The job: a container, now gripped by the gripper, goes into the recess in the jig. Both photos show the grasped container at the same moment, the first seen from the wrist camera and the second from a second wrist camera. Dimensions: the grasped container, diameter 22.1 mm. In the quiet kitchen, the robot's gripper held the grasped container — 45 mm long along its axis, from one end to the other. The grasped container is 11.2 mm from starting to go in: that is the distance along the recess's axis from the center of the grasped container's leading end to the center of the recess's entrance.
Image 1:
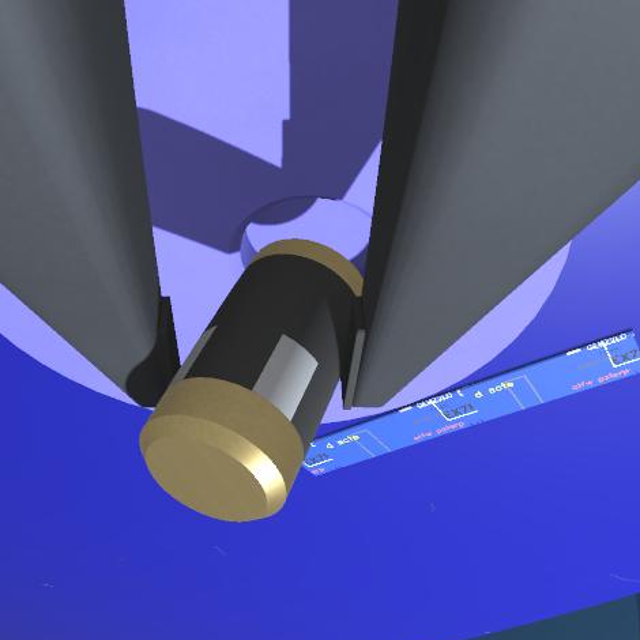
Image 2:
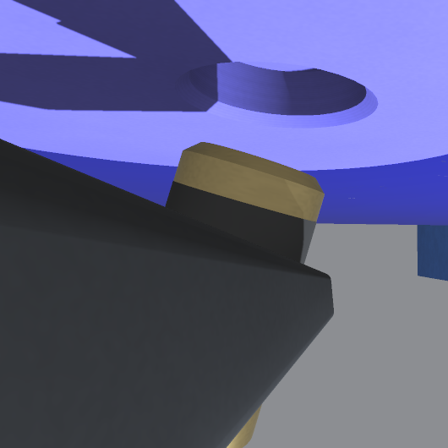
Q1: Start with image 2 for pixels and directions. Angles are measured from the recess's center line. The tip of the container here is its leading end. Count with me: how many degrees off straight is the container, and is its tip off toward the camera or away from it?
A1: 7 degrees, toward the camera.
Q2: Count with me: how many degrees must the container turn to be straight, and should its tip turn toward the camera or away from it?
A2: 7 degrees, away from the camera.
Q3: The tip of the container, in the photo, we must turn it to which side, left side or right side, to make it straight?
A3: left
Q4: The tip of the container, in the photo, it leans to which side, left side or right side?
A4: right
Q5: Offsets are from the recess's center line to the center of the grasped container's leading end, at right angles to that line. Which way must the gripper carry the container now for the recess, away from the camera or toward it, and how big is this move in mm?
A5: Away from the camera, 3.7 mm.
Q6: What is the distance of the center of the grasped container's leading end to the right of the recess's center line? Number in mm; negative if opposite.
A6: -3.2
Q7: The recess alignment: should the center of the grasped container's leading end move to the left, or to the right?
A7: Right
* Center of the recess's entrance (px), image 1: [313, 263]
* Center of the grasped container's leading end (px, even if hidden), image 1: [311, 285]
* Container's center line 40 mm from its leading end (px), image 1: [218, 455]
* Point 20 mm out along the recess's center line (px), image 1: [308, 340]
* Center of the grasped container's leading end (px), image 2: [260, 161]
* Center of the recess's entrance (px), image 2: [282, 101]
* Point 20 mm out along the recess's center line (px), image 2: [280, 218]
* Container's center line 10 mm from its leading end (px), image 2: [242, 221]
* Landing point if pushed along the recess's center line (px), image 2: [261, 92]
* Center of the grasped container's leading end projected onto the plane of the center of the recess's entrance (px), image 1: [314, 244]
